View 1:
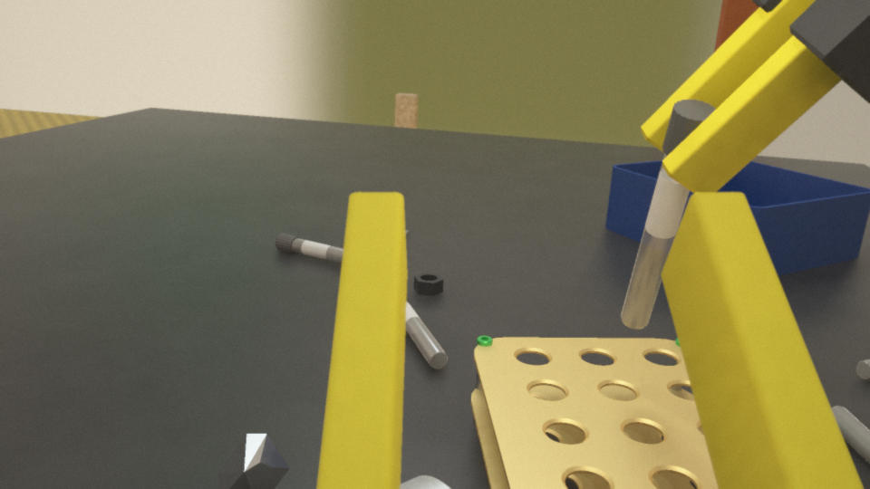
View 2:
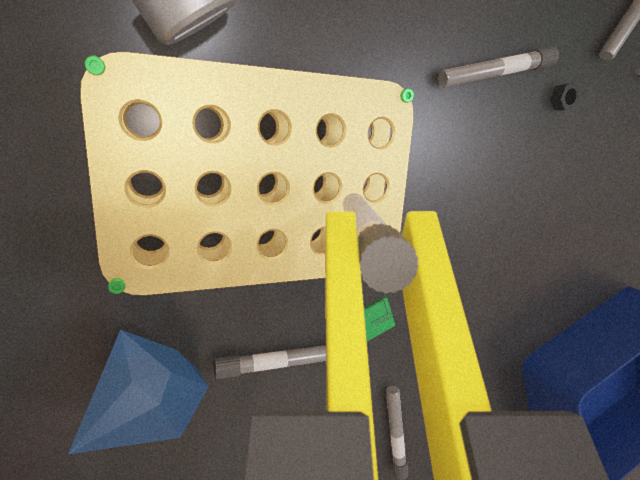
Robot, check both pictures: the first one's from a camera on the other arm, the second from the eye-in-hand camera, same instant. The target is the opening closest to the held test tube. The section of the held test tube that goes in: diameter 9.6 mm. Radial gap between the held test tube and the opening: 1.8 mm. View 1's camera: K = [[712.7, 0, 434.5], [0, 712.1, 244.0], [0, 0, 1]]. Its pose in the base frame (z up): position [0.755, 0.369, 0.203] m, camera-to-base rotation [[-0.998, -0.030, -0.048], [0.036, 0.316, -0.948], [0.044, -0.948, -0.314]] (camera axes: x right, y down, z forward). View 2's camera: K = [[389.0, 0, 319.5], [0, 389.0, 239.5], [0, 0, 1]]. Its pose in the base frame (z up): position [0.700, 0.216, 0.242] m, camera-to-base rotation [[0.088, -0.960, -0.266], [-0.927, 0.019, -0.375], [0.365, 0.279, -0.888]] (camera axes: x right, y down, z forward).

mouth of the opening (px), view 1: [618, 390]
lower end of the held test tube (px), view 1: [634, 320]
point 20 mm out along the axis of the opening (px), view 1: [625, 339]
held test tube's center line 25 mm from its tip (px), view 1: [649, 267]
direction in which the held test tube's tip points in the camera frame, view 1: [-0.02, 0.77, 0.64]
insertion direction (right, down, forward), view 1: [-0.04, 0.95, 0.31]
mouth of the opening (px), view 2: [327, 188]
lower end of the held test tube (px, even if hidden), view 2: [353, 204]
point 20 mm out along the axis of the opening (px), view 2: [345, 195]
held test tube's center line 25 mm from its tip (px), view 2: [360, 214]
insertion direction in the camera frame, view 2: [-0.37, -0.28, 0.89]
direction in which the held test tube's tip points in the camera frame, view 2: [0.00, -0.24, 0.97]
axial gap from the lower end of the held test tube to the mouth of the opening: 27.4 mm
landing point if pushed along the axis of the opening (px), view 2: [328, 192]
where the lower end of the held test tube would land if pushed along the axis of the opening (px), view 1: [624, 389]
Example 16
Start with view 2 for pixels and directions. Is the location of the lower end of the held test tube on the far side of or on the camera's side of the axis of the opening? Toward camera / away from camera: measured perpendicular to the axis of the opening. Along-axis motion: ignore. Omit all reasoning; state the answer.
far side
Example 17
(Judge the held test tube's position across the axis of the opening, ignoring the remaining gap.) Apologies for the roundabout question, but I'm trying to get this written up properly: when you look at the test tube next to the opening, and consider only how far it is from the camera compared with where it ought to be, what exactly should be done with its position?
Move it closer to the camera
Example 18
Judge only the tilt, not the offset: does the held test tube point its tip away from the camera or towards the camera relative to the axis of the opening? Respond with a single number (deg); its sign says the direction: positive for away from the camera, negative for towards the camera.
21
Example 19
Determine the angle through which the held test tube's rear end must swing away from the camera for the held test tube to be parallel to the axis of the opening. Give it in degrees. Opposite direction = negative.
21
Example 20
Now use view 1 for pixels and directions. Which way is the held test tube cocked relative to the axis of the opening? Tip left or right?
left
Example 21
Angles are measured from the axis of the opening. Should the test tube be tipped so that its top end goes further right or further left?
left
